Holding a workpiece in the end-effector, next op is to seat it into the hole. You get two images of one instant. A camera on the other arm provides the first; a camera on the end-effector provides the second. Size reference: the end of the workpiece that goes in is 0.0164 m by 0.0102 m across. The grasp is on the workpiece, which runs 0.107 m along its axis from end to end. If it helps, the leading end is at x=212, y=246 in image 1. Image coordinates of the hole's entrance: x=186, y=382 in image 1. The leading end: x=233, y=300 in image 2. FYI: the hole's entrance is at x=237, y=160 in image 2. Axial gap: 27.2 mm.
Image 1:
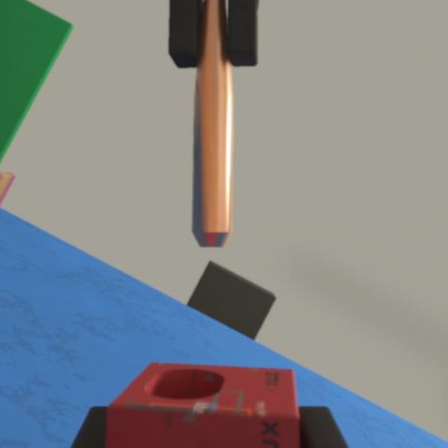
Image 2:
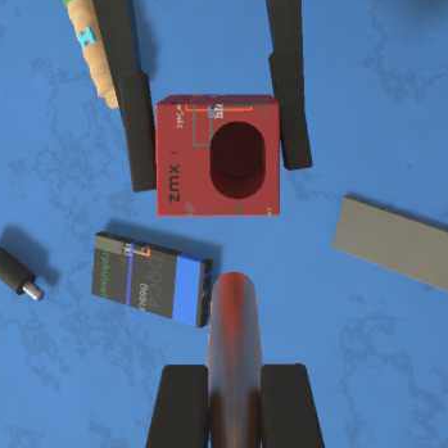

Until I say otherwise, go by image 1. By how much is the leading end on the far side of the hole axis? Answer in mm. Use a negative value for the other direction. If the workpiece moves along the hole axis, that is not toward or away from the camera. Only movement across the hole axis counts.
29
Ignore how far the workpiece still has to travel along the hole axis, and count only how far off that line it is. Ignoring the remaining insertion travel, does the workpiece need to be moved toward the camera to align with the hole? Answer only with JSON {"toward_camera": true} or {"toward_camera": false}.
{"toward_camera": true}
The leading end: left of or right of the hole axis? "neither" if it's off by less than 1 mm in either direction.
Right
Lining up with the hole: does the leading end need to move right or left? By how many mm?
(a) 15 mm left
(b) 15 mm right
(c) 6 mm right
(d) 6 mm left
d
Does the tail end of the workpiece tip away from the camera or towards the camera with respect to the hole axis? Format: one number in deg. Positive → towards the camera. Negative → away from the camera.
-0.3
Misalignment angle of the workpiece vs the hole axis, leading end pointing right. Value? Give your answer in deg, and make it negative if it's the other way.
0.1
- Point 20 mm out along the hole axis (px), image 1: x=187, y=285
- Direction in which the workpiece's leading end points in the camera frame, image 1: [-0.01, 0.99, -0.12]
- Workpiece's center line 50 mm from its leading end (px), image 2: x=235, y=407
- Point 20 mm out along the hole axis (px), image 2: x=238, y=172
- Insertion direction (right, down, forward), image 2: [0.00, -0.03, 1.00]
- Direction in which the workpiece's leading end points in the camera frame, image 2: [0.00, -0.04, 1.00]
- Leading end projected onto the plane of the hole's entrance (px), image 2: x=233, y=265
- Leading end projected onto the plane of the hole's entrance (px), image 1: x=210, y=350
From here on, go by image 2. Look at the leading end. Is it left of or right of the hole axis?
Left
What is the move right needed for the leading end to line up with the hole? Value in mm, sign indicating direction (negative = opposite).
1
